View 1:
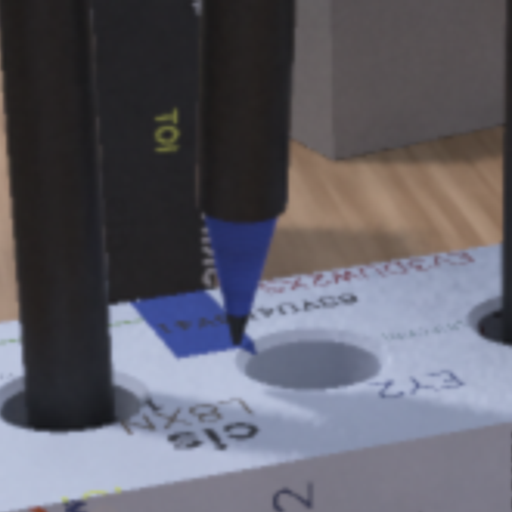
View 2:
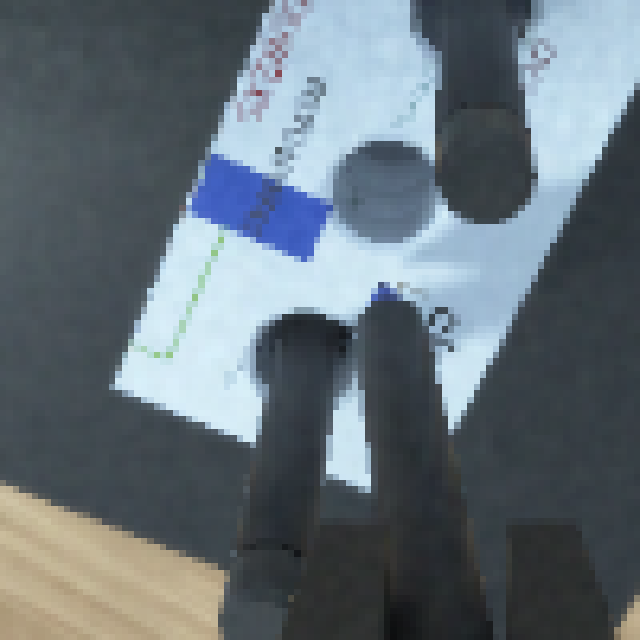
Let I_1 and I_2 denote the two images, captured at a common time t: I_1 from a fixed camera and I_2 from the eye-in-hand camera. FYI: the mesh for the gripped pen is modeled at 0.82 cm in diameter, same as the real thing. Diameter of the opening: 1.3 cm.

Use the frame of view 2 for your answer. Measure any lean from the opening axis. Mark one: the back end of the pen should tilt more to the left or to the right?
left
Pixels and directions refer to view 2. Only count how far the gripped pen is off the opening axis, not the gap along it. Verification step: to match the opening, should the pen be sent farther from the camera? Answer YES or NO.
NO
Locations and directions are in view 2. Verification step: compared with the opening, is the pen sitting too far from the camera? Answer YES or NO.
YES
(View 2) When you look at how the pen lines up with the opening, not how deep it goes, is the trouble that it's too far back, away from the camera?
Yes
